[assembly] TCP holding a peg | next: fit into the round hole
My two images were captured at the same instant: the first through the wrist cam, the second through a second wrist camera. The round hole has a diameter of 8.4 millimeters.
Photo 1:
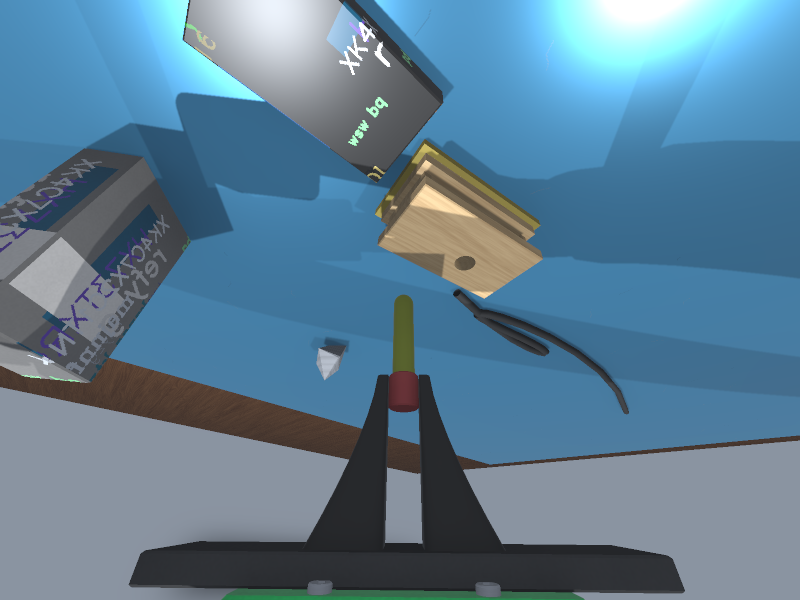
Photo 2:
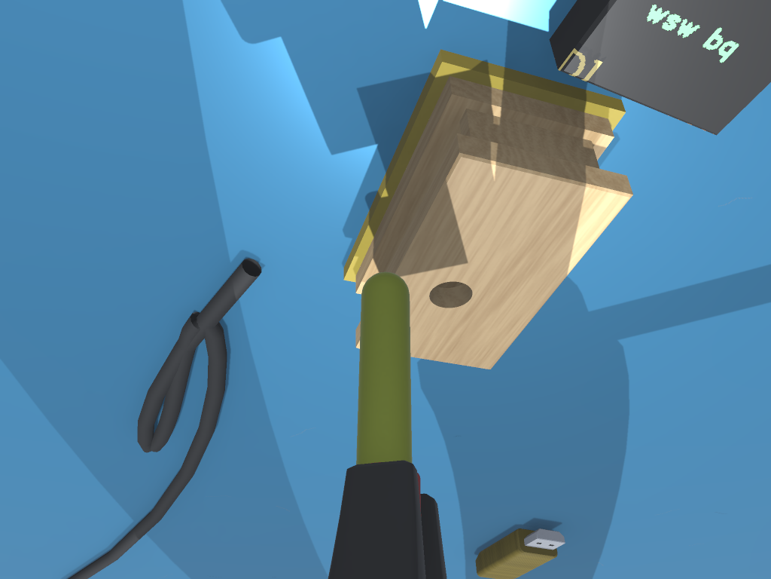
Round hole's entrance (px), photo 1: [464, 263]
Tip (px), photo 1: [403, 296]
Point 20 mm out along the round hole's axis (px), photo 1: [468, 303]
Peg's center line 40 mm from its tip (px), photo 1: [403, 397]
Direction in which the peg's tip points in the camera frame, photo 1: [0.01, -0.82, 0.57]
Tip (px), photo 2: [385, 276]
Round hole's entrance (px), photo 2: [450, 295]
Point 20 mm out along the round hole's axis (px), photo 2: [460, 384]
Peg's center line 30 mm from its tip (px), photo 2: [384, 455]
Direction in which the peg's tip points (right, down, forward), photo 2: [0.01, -0.82, 0.57]
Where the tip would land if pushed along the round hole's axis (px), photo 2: [383, 219]
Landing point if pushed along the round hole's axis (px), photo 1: [405, 273]
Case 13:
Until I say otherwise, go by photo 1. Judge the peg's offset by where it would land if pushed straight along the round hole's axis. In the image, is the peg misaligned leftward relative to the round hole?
Yes
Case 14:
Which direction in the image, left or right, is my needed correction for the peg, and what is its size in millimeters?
Right, 24.6 mm
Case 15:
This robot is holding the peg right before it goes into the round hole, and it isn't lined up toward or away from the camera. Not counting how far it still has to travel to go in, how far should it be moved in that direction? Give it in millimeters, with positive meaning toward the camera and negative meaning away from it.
+4.9 mm
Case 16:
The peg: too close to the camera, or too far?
Too far
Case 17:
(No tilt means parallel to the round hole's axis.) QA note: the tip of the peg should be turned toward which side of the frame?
Right
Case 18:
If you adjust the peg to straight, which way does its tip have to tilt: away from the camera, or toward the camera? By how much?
Away from the camera, 3 degrees
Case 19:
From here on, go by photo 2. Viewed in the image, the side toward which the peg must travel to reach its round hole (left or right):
Right
